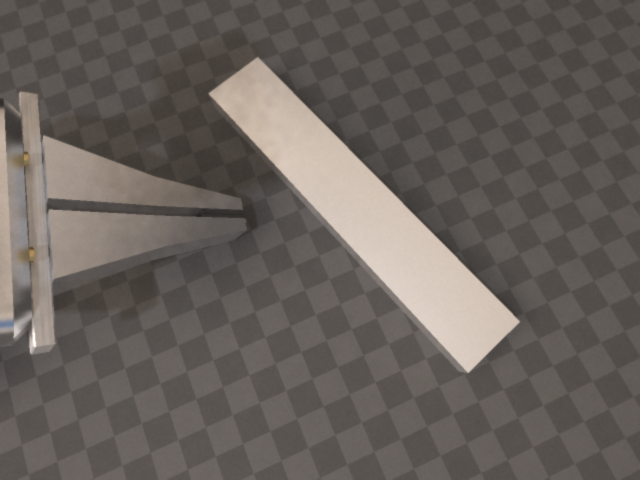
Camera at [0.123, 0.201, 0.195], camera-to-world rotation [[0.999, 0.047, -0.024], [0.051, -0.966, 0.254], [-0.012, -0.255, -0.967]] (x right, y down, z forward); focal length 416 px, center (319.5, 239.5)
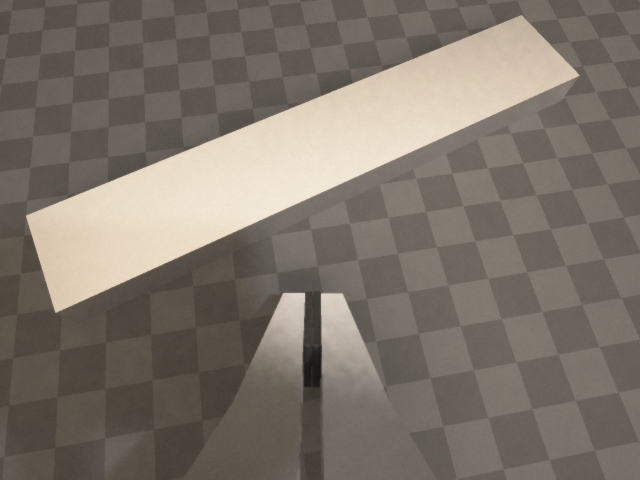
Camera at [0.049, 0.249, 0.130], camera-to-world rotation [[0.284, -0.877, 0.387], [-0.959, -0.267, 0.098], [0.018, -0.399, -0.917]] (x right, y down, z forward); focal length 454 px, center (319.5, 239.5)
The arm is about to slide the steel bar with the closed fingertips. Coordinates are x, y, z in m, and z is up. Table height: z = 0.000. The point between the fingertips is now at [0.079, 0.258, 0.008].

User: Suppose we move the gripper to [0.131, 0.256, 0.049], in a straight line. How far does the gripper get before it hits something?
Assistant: All the way

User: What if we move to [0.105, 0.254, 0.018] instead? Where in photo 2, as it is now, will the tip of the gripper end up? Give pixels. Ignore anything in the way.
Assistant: [351, 219]
